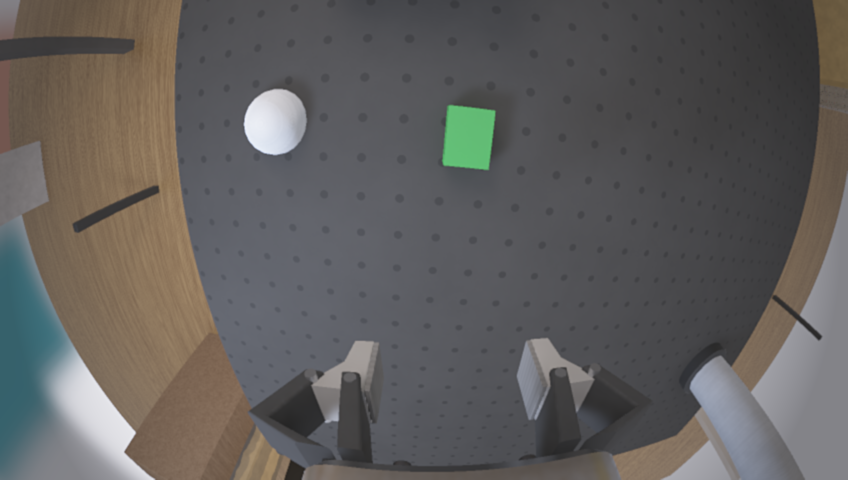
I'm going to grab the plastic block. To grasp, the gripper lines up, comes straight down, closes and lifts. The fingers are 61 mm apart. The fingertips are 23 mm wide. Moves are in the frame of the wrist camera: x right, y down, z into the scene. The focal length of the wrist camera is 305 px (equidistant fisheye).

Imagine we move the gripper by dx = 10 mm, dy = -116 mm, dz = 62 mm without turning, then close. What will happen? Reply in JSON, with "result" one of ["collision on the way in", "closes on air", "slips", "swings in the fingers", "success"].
{"result": "success"}

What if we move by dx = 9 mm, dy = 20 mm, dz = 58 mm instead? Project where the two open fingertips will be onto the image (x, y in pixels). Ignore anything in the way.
[409, 355] and [505, 353]

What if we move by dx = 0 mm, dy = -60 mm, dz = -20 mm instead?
[371, 217] and [544, 218]

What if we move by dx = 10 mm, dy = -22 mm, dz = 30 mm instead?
[407, 299] and [524, 298]

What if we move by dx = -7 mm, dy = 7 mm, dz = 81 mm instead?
[388, 325] and [475, 325]

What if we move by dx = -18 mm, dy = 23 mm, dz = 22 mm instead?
[354, 382] and [471, 385]

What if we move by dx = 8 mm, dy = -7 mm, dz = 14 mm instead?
[402, 336] and [529, 333]

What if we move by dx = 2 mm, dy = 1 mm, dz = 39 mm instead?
[393, 335] and [502, 334]

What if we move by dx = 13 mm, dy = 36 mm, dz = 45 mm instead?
[415, 386] and [514, 383]
